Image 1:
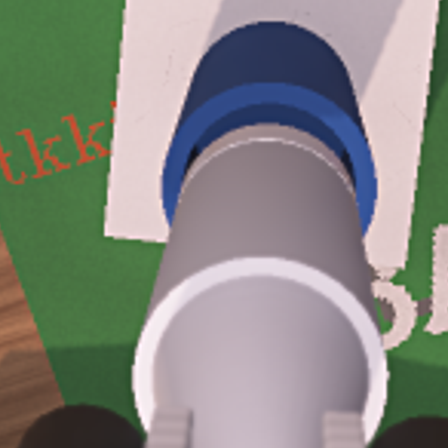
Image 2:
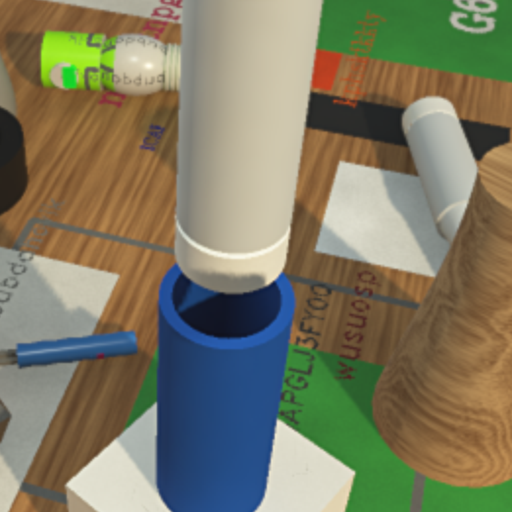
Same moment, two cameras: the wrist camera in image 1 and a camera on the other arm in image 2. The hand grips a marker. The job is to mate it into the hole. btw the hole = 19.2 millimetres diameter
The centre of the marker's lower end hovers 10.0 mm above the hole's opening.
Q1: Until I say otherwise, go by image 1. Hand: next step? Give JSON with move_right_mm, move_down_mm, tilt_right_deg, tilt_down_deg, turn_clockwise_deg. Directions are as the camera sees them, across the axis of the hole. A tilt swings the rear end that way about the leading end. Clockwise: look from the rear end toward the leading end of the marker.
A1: {"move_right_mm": 0.1, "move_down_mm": 0.0, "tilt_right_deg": 0, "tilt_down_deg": 0, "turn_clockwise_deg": 0}

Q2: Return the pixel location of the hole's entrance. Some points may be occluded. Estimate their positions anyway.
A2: (269, 189)

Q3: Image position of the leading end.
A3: (267, 209)

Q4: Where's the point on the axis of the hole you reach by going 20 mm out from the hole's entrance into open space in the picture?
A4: (268, 232)

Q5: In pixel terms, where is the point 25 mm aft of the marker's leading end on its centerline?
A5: (265, 272)

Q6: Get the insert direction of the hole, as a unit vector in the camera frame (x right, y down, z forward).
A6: [0.00, -0.19, 0.98]

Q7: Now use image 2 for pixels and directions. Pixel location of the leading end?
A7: (229, 256)

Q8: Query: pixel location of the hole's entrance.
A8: (226, 296)

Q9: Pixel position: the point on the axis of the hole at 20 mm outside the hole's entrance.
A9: (233, 212)

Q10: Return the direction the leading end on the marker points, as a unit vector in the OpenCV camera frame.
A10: [0.00, 0.72, 0.69]

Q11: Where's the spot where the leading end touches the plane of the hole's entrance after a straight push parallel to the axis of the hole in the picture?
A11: (226, 297)

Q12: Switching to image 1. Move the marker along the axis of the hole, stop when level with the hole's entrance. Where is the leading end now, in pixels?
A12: (268, 189)
